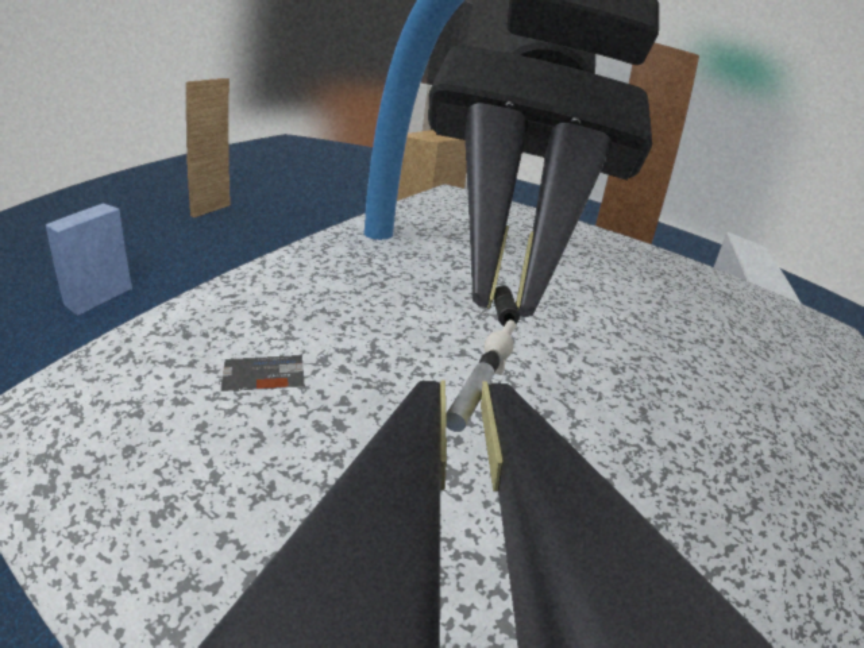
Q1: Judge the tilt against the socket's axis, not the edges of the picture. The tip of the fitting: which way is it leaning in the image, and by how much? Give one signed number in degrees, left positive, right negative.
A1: -20°
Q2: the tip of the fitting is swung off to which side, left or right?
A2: right
